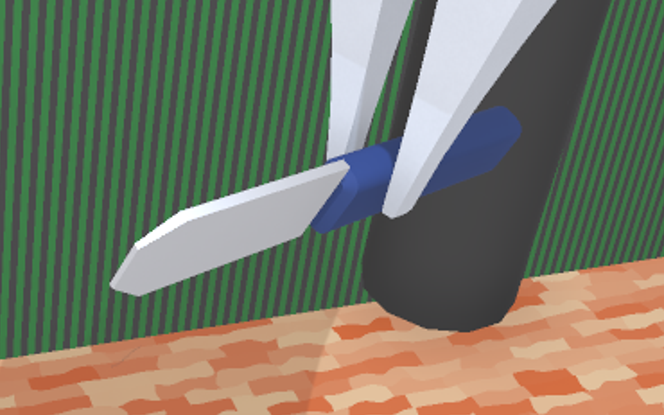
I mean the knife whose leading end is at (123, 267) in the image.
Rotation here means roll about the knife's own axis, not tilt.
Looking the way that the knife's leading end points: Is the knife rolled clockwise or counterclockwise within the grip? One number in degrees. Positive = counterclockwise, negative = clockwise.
19
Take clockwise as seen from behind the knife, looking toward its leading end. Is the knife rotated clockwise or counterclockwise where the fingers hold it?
counterclockwise
